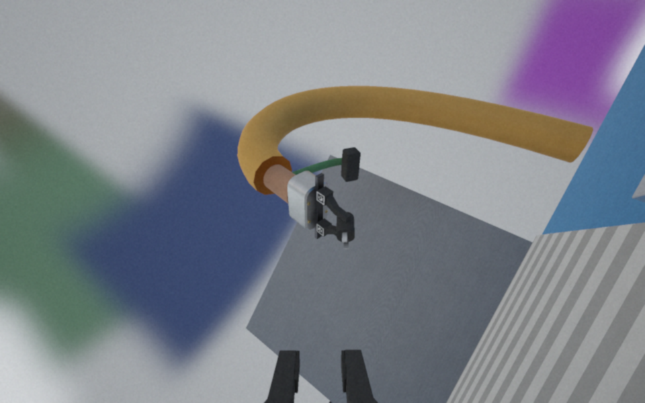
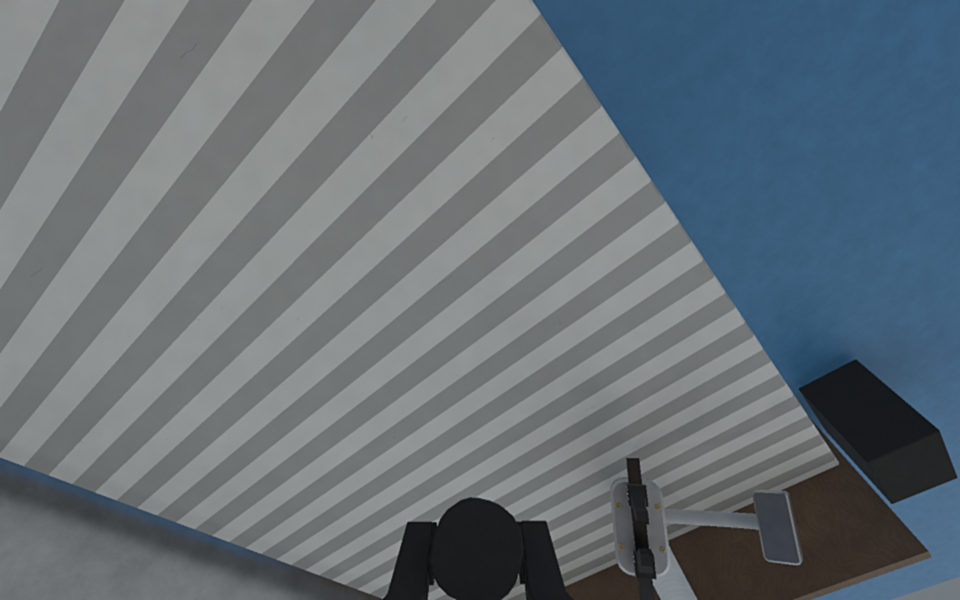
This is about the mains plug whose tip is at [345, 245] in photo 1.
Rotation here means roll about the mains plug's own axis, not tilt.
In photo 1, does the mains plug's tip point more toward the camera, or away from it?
Toward

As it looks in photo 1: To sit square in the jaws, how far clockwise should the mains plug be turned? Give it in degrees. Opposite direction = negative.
13

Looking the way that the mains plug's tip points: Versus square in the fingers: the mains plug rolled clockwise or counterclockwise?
Clockwise

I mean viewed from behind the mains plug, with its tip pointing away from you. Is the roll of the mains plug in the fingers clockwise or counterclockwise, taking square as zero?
Clockwise

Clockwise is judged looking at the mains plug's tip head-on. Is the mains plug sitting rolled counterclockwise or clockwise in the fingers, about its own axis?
Counterclockwise
